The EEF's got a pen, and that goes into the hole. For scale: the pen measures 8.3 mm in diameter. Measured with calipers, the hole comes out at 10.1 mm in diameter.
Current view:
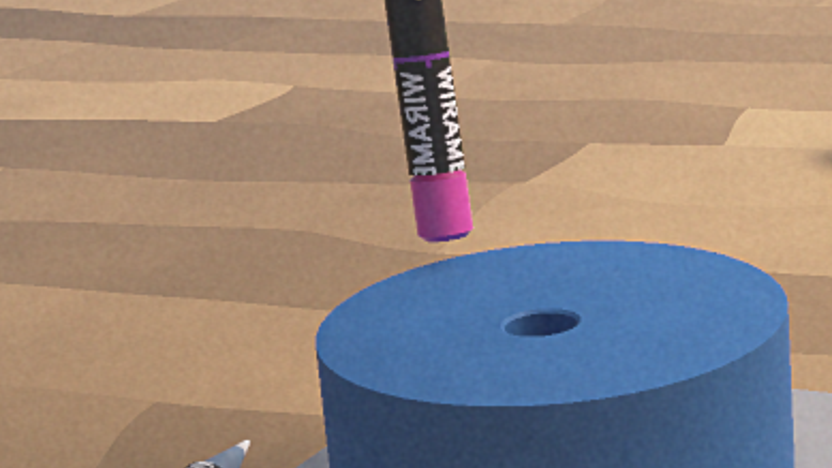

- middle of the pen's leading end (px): (446, 237)
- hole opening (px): (540, 322)
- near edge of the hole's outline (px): (542, 335)
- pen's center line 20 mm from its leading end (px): (428, 107)
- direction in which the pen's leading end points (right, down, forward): [0.10, 0.98, 0.17]
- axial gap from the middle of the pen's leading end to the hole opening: 3.3 mm
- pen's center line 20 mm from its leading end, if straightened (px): (434, 110)
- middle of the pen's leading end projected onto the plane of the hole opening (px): (448, 258)
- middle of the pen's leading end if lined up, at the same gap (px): (539, 300)
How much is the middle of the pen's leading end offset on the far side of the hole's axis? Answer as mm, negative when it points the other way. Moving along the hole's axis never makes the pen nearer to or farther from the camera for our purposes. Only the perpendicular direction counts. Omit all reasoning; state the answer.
31.9
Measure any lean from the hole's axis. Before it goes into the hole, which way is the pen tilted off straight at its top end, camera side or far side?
Far side
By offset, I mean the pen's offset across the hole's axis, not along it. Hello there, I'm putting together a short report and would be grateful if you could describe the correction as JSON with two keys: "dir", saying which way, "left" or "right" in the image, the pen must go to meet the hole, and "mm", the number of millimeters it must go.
{"dir": "right", "mm": 12.3}
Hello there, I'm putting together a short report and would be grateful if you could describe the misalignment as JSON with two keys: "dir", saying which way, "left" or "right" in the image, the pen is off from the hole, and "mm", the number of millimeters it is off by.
{"dir": "left", "mm": 12.3}
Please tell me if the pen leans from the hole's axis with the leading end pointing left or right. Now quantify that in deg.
3° right
